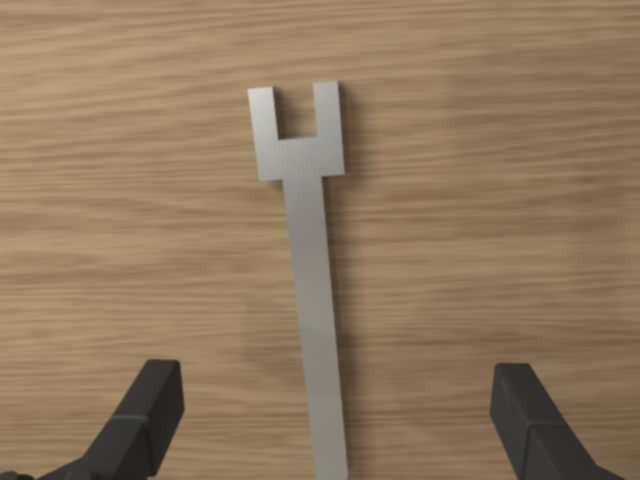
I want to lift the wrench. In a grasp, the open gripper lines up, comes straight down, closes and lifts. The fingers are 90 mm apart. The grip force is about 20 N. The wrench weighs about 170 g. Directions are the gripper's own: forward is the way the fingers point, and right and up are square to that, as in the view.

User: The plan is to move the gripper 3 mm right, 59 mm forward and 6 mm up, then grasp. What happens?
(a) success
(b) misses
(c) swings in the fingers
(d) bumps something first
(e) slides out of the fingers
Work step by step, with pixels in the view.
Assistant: Open fingertips: (228, 287) and (458, 289)
Their height above the table: 5 mm
Way in: clear.
The fingers overlap it by 3 mm from their tips.
Width at the pads: 13 mm
Once gripped, the pads press on it head-on.
Weight: about 170 g
Center of mass: (313, 285), 1 mm horizontally from the middle of where it's gripped
The pads can hold that.
Answer: a
